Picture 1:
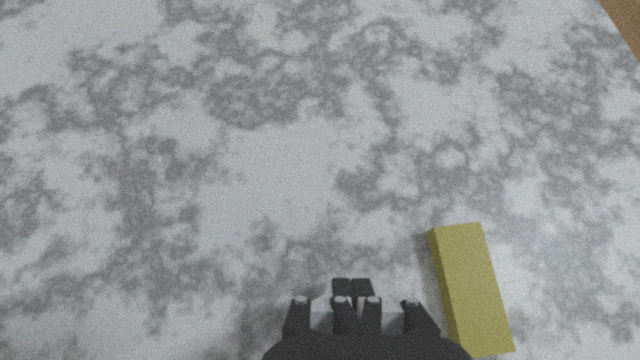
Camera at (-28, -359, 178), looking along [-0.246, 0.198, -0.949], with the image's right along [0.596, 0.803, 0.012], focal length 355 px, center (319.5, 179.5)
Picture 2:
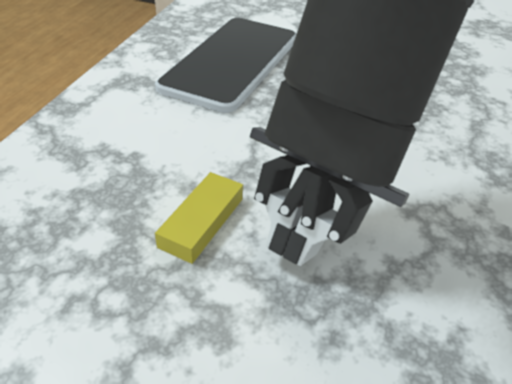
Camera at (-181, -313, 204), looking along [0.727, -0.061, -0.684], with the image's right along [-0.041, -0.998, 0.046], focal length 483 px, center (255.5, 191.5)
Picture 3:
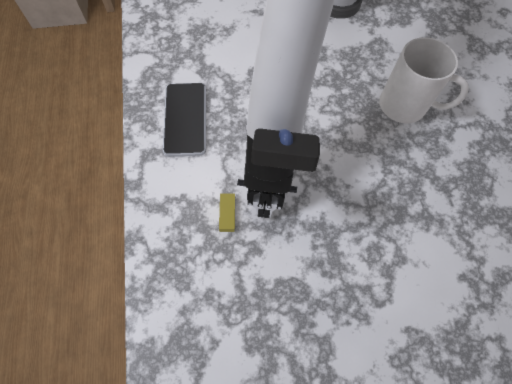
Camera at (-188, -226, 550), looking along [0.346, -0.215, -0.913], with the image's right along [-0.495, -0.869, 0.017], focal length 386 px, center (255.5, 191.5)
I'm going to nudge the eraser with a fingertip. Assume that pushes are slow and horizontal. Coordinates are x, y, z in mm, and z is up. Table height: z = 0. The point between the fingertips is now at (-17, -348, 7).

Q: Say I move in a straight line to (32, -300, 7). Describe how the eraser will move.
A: It slides, and turns counterclockwise by about 50° (seen from above).

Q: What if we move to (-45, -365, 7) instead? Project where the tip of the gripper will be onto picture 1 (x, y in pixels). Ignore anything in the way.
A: (283, 276)
